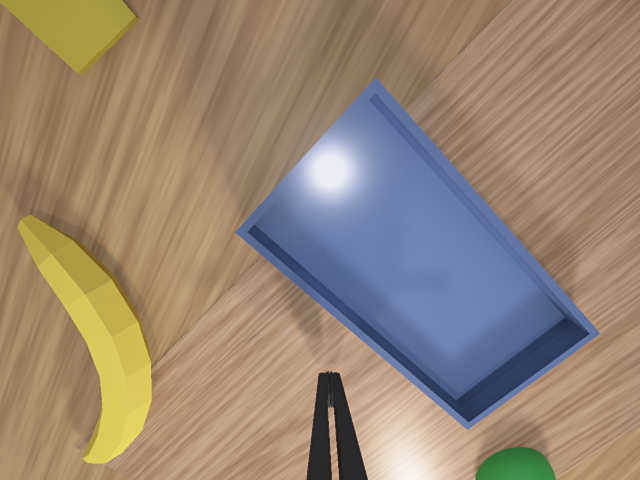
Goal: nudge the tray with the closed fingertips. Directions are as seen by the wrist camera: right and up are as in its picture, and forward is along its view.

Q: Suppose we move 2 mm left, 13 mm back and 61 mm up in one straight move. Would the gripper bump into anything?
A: Yes.

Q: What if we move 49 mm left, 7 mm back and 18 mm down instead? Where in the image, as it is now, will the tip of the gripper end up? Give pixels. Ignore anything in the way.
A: (240, 416)
